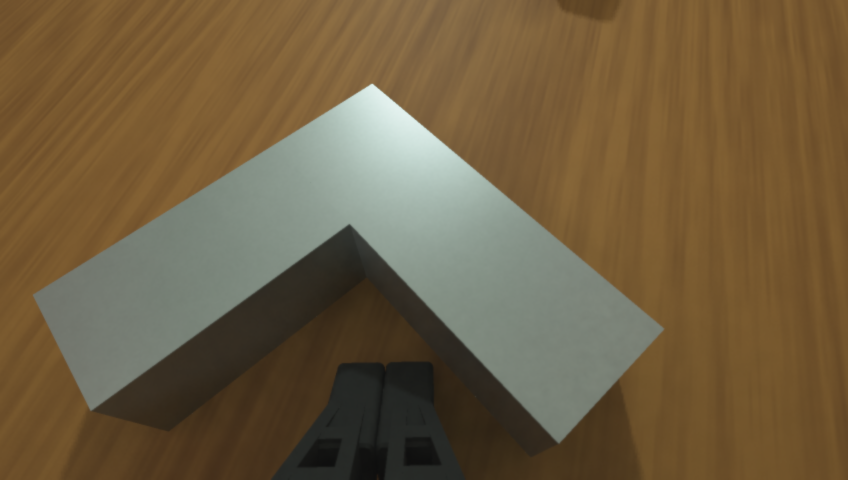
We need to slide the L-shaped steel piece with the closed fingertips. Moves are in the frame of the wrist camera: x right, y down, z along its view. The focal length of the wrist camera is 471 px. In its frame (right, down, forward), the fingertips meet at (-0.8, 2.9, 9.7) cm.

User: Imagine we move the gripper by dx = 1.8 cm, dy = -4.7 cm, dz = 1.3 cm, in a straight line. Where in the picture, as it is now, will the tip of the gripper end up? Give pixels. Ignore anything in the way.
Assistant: (466, 160)

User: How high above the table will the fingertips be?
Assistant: 1.6 cm

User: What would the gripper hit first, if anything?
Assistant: The L-shaped steel piece
